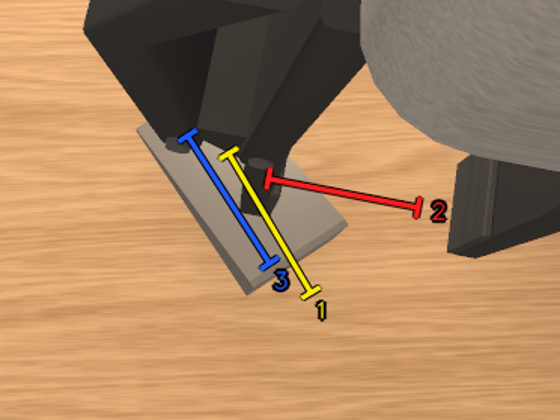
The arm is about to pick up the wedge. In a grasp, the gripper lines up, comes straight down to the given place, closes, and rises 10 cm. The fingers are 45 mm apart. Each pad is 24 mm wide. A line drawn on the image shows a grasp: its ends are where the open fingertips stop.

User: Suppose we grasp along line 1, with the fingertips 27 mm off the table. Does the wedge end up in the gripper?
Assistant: No
